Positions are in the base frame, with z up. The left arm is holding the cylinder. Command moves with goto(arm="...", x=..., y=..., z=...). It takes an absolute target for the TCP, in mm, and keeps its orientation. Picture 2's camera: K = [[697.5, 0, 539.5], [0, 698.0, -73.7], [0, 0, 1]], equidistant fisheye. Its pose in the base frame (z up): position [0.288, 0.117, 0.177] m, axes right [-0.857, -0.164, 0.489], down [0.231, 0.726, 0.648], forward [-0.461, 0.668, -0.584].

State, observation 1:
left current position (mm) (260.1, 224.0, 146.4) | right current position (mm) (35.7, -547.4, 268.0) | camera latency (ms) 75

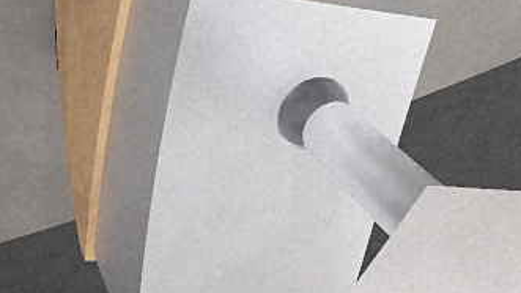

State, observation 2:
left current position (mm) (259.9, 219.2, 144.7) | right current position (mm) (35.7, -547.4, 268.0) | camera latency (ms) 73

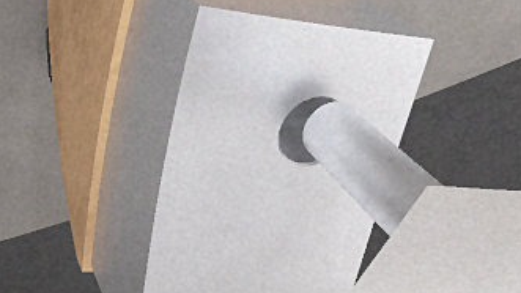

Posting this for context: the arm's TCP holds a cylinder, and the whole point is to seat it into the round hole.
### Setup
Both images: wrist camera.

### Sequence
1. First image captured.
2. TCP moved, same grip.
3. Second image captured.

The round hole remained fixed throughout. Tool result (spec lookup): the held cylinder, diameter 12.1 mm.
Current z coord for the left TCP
144.7
